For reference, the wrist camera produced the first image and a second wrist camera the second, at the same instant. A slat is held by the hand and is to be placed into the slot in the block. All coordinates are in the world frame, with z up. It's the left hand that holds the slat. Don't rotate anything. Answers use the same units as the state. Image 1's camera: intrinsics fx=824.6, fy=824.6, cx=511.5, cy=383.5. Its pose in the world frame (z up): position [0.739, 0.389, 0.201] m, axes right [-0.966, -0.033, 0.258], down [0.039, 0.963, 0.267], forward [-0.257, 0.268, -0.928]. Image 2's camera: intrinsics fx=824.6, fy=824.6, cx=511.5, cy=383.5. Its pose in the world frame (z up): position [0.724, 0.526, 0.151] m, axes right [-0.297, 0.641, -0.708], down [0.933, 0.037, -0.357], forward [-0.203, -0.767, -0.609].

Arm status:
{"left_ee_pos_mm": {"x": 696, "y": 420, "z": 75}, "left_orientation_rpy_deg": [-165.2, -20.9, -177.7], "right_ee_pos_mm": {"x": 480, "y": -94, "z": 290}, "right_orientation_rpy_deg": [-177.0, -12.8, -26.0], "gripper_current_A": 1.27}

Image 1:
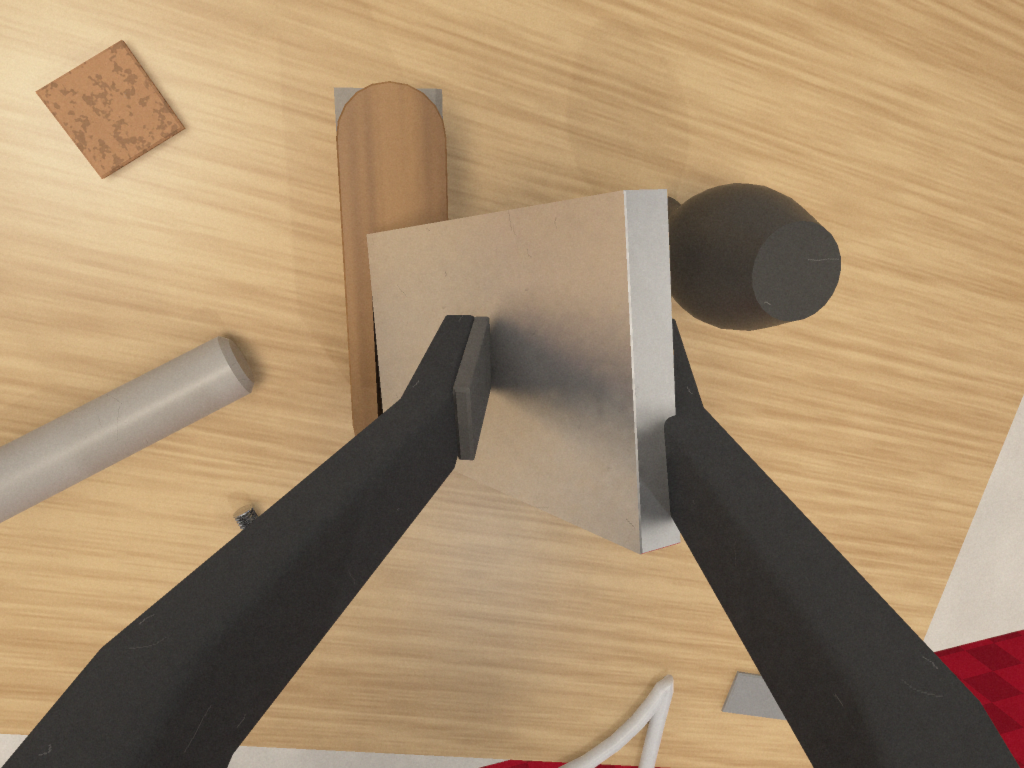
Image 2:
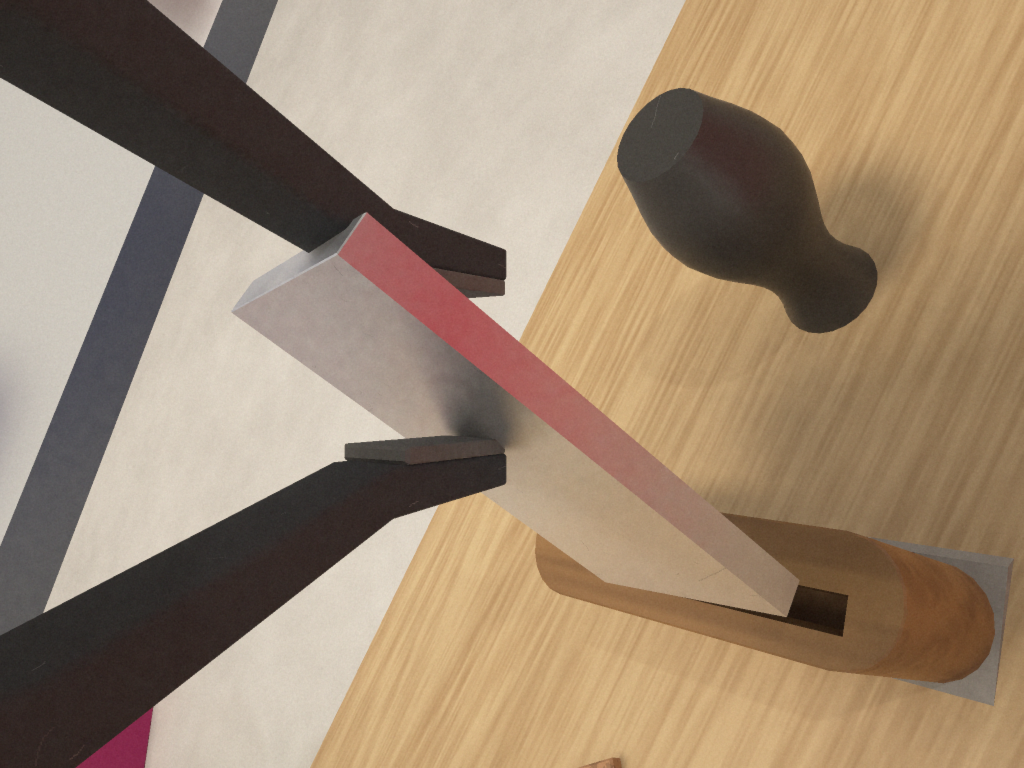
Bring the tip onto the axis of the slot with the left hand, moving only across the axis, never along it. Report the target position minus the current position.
{"x": 0, "y": 2, "z": 0}

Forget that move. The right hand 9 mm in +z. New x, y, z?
{"x": 480, "y": -94, "z": 299}
